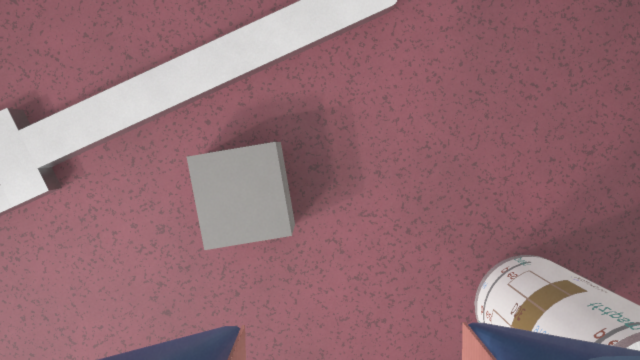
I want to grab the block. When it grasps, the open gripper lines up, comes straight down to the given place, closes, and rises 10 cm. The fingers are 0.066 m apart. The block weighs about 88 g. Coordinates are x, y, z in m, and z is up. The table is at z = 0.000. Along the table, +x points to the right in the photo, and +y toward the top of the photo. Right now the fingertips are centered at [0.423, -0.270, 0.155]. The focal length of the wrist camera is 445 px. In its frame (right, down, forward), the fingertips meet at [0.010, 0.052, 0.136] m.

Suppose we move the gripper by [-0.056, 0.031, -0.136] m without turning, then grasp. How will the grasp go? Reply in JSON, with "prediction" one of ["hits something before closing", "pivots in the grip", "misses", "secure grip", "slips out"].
{"prediction": "secure grip"}

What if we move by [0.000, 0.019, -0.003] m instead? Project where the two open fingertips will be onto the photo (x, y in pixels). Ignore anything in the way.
[246, 285] and [460, 282]

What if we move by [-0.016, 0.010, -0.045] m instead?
[224, 274] and [387, 272]

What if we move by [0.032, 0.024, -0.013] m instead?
[349, 263] and [549, 260]

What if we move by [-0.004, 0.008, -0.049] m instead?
[255, 276] and [415, 274]
